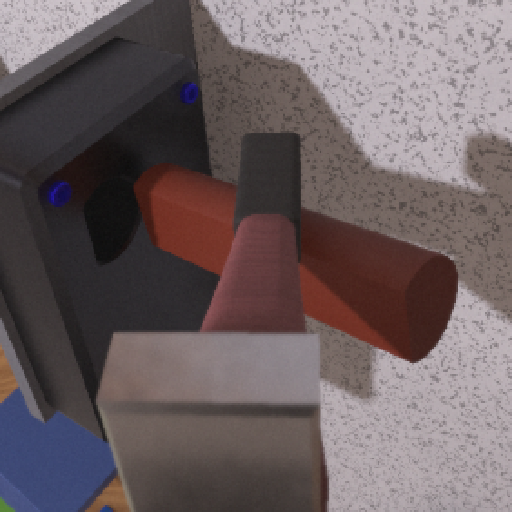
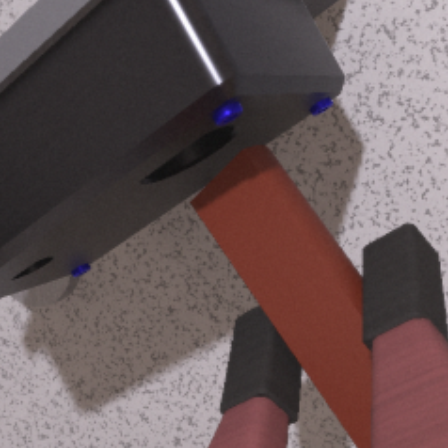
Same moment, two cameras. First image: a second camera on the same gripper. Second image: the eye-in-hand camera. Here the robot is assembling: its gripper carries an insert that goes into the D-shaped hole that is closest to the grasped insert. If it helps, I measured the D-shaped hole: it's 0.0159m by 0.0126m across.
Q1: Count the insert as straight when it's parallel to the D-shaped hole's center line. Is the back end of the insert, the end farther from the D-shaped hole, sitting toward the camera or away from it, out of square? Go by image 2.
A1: Toward the camera

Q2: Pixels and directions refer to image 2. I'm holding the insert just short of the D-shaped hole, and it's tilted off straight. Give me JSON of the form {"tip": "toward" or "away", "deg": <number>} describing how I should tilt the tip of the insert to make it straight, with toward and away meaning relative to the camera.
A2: {"tip": "toward", "deg": 11}

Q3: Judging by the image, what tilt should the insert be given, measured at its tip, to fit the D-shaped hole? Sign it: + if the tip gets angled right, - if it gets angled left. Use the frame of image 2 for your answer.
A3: 5°

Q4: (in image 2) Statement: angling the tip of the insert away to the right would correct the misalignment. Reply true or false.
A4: true

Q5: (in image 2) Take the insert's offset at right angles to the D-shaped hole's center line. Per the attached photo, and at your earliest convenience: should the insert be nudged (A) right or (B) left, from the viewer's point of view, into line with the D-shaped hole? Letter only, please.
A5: B

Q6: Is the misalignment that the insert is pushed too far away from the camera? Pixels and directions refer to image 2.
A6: Yes

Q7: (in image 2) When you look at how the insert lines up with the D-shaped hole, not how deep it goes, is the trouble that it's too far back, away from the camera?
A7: Yes
